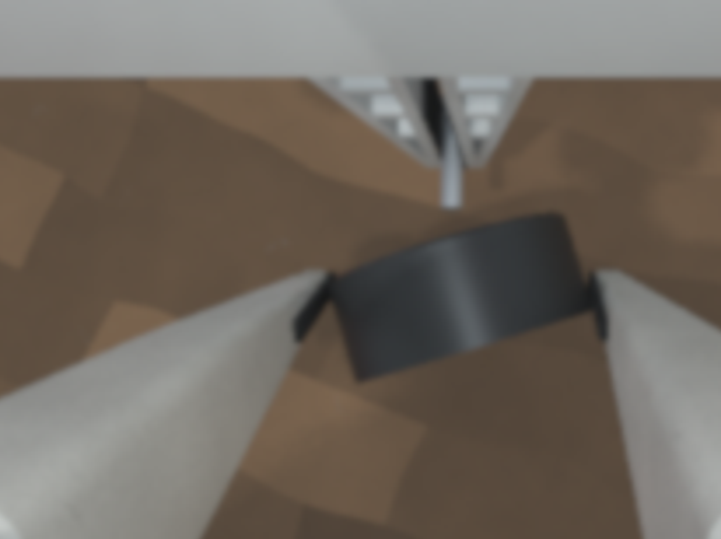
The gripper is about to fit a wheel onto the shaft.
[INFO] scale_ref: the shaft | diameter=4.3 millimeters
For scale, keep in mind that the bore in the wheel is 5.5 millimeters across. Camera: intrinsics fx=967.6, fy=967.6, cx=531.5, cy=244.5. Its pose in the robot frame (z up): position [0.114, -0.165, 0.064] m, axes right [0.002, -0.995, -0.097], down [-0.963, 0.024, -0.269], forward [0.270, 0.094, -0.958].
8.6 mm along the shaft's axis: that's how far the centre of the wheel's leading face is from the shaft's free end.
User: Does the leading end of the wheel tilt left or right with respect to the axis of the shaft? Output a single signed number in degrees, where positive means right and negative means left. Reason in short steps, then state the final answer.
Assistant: Leading end at [447, 249]
10 mm back along its center line: [462, 298]
If it were straight, that would be at [446, 299]
The difference has a component of 15.5 px right
At about 5.14 px/mm, that's 15.5 / 5.14 = 3.0 mm
Its rear end leans asin(3.0 / 10) = 17° that way, so its leading end points left
Answer: -17

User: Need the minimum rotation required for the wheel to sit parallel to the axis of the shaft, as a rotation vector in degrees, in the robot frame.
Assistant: [1, 9, -16]

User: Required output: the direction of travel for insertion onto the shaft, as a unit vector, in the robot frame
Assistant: [1.00, 0.00, 0.06]

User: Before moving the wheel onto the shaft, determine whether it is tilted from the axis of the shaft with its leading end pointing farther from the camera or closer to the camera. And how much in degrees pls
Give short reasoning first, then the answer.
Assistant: If it were straight, the wheel would be seen about 78° from end-on
It's seen about 84° from end-on
Its rear end leans 84 - 78 = 6° farther from the camera, so its leading end points closer to the camera
Answer: Closer, 6°
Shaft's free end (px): [451, 208]
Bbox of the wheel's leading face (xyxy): [326, 210, 564, 285]
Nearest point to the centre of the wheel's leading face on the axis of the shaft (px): [451, 250]
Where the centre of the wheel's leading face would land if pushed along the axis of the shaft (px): [448, 207]
